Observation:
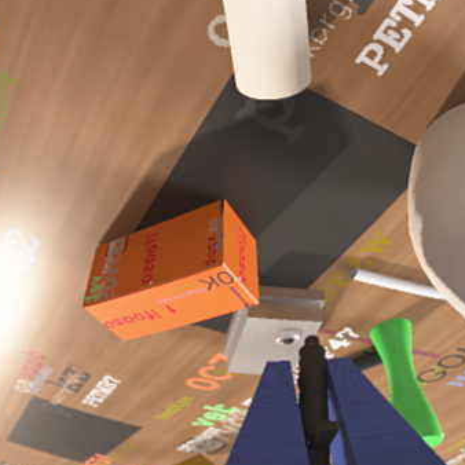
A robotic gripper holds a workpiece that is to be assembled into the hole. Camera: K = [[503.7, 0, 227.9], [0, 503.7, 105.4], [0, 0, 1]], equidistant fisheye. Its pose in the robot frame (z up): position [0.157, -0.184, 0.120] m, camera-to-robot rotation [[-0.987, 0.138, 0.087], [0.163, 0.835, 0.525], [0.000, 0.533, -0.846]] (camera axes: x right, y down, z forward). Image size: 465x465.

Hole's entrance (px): (288, 341)
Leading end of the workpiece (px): (311, 340)
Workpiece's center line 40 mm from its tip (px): (313, 453)
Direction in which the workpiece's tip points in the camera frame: [0.11, -0.29, 0.95]
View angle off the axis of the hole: 59°

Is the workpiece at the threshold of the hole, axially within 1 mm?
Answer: No
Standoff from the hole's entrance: 28 mm
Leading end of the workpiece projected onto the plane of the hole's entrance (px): (302, 268)
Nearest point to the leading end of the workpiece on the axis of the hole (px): (293, 403)

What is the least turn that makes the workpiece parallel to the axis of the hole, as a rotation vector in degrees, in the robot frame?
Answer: [-16, -4, 0]

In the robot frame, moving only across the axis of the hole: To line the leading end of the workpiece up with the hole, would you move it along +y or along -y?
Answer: +y

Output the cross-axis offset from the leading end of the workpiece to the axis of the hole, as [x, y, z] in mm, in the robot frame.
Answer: [8.3, 45.2, 0.0]

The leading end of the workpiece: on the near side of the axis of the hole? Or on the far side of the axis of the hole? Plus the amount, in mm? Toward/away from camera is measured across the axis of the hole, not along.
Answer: Near side, 45 mm

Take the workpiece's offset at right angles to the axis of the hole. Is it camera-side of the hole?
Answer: Yes.

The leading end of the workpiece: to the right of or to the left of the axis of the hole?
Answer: Right

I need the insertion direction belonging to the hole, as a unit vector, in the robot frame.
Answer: [0.00, 0.00, -1.00]

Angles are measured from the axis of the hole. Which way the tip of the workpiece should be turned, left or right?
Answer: It should be turned to the left.

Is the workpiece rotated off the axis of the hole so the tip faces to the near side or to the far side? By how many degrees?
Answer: Far side, 16°

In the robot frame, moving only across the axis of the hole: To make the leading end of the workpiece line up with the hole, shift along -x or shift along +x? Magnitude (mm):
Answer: +x, 8 mm
